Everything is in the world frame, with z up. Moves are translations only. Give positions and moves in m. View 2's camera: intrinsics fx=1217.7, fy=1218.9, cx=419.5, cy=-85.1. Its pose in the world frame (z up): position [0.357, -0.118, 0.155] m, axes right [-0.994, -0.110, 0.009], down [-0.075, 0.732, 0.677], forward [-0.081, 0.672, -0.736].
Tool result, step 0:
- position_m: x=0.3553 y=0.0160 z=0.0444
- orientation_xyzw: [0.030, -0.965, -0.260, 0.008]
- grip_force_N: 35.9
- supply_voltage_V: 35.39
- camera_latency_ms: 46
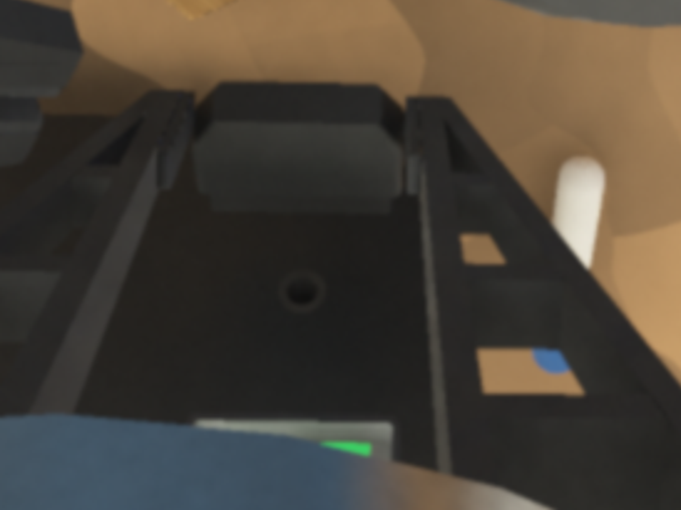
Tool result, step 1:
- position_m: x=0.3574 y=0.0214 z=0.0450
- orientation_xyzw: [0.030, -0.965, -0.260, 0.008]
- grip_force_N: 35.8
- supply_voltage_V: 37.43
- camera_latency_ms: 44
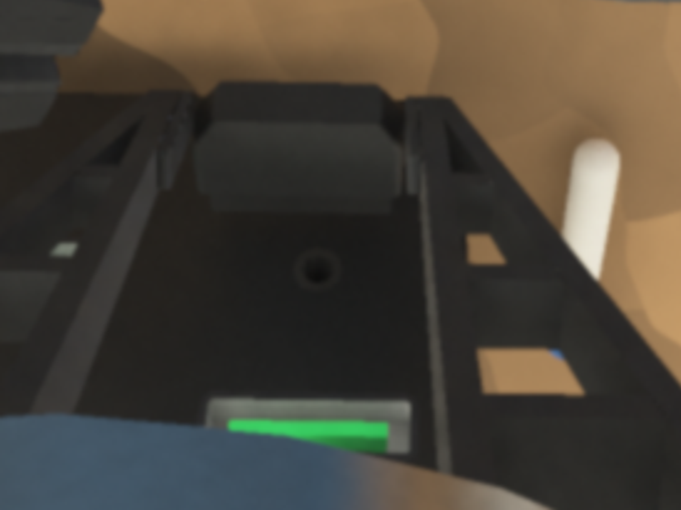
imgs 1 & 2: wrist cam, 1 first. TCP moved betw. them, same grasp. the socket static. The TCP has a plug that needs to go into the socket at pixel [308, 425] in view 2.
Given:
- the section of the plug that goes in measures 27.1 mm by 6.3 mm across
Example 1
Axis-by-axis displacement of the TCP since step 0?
x=0.0021 y=0.0054 z=0.0006
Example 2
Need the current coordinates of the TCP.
x=0.3574 y=0.0214 z=0.0450
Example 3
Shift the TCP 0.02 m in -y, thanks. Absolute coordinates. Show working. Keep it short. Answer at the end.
Now at x=0.3574 y=0.0214 z=0.0450
Move by x=0.0000 y=-0.0200 z=0.0000
x: 0.3574 + 0.0000 = 0.3574
y: 0.0214 - 0.0200 = 0.0014
z: 0.0450 + 0.0000 = 0.0450
So: x=0.3574 y=0.0014 z=0.0450
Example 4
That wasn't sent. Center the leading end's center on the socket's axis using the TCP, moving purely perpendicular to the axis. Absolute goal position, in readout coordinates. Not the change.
x=0.3547 y=0.0212 z=0.0782
